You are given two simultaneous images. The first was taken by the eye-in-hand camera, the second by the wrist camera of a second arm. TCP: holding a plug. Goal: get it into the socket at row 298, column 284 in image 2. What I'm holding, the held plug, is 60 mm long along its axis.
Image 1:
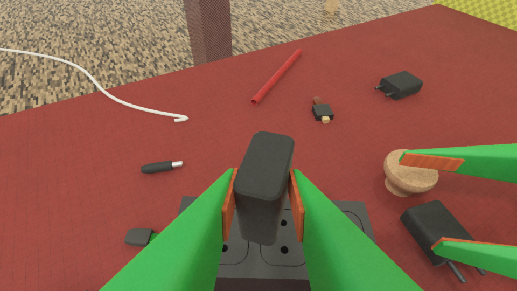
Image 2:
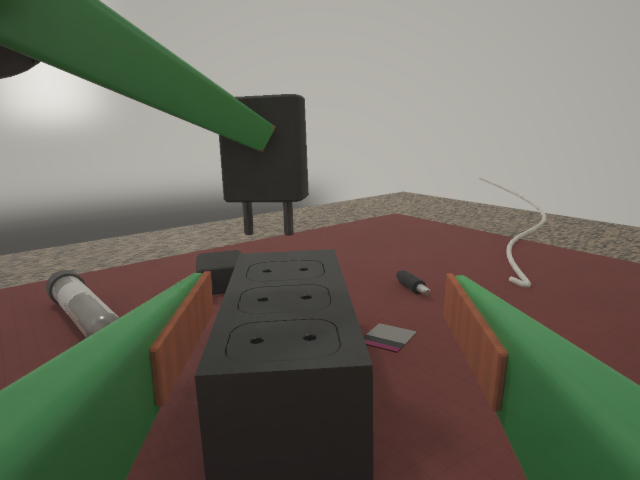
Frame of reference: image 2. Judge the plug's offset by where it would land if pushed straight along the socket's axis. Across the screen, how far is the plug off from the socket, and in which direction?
5.4 mm to the left
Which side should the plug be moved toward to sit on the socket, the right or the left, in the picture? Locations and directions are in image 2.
right
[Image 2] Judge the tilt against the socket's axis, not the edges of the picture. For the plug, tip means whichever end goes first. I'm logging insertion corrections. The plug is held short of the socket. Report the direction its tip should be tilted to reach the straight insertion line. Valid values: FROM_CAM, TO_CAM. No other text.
FROM_CAM
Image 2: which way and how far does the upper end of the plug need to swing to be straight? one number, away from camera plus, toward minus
-2°
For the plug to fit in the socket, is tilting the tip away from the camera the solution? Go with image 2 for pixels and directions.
Yes
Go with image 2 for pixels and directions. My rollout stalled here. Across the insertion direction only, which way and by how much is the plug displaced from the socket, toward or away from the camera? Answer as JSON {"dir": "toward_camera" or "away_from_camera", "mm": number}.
{"dir": "away_from_camera", "mm": 14.3}
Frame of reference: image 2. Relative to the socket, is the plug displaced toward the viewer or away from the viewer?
Away from the viewer
